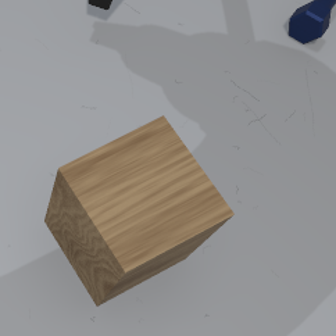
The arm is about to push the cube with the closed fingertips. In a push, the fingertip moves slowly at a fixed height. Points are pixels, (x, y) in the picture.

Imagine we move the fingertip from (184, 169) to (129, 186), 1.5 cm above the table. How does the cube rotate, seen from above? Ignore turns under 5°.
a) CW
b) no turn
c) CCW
c
